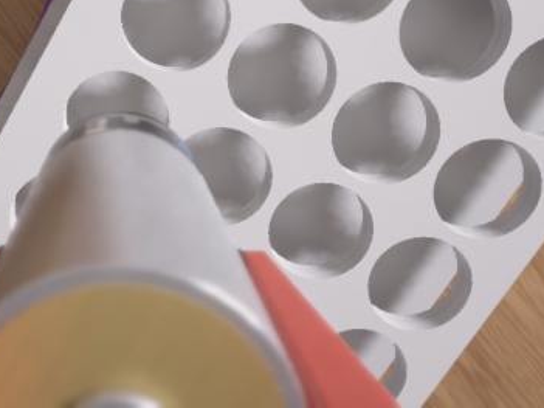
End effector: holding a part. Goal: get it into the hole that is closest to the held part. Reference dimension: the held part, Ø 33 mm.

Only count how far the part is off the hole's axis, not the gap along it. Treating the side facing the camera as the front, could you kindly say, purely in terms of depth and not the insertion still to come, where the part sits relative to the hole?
In front of it
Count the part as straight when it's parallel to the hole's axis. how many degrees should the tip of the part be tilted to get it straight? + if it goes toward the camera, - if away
+5°
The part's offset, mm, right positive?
1.0 mm
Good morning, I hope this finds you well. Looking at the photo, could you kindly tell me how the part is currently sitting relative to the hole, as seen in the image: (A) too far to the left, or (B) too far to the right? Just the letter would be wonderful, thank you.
B
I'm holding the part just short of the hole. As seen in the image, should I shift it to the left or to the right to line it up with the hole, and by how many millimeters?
To the left, 1.0 mm
